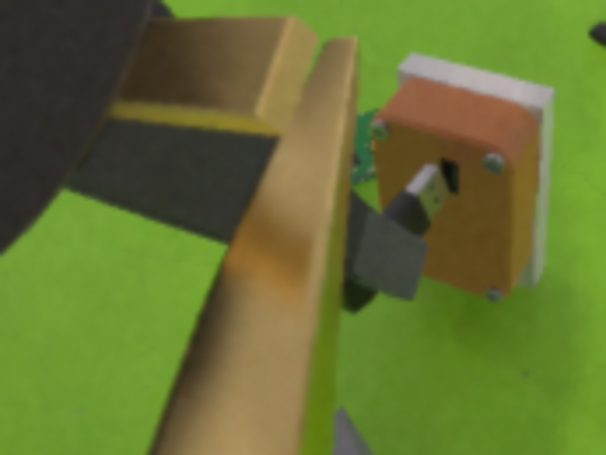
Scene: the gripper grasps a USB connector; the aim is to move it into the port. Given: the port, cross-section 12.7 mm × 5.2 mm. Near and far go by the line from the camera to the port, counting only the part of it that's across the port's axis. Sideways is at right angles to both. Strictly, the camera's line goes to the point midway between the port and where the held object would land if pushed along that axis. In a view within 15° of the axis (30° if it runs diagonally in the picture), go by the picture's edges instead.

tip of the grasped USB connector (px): [438, 179]
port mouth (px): [449, 176]
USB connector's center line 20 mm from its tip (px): [400, 227]
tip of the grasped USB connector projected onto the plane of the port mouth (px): [445, 169]

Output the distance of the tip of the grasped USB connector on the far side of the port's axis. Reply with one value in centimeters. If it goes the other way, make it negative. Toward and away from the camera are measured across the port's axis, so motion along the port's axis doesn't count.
-0.1

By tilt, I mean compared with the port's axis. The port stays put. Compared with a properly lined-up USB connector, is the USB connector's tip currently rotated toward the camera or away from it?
The tip is rotated 12° toward the camera.

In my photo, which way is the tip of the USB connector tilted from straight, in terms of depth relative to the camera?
Toward the camera

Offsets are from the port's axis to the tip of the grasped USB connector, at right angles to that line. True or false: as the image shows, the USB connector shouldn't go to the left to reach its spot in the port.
True

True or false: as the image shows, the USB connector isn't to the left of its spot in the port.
False

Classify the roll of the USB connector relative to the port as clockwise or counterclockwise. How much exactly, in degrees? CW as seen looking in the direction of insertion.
Unclear from this view: probably between 6° counterclockwise and 38° counterclockwise. A closer look or another angle would help.
